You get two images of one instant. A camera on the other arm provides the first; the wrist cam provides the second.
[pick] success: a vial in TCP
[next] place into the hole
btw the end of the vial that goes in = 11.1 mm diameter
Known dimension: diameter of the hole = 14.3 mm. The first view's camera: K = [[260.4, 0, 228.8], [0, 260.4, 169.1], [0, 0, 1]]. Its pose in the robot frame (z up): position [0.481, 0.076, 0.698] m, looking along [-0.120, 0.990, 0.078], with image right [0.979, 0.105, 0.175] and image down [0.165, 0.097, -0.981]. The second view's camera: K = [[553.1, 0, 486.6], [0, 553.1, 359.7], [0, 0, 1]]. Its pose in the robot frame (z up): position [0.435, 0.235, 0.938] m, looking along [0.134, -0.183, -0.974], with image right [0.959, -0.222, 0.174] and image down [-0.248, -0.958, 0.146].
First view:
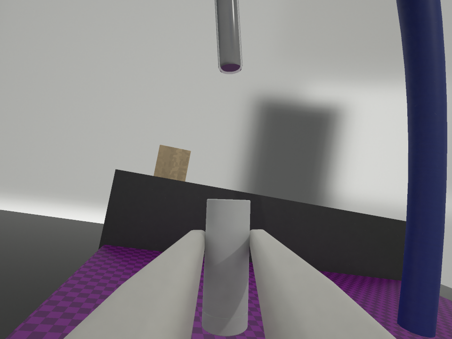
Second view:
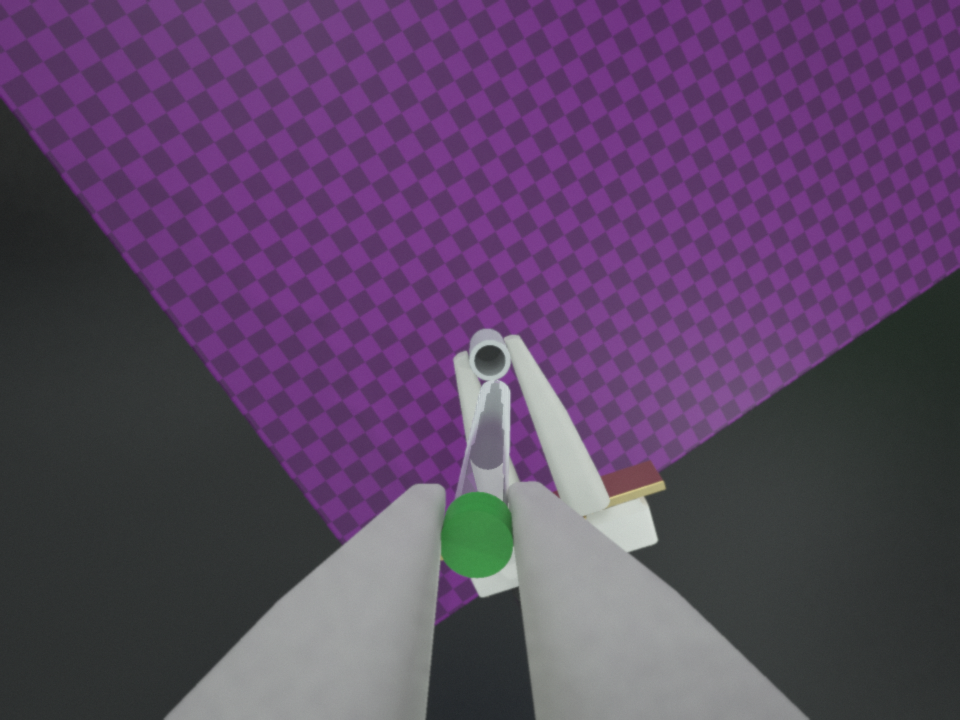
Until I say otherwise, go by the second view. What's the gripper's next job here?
Tilt the vial's rear end 4.2° right and 3.4° up in the image, pivoting on its tip. Shift the vial 3 mm up in the image. Then push it straight in.
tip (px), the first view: (230, 69)
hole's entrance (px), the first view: (228, 199)
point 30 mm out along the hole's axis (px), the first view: (230, 132)
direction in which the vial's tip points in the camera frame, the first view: [0.06, 0.99, -0.09]
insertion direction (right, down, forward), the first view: [-0.03, 0.99, -0.12]
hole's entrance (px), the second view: (489, 360)
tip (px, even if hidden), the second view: (494, 394)
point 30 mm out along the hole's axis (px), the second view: (492, 372)
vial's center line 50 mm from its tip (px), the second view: (488, 446)
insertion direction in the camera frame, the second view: [-0.03, -0.16, 0.99]
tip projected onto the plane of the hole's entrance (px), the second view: (489, 366)
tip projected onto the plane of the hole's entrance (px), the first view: (226, 199)
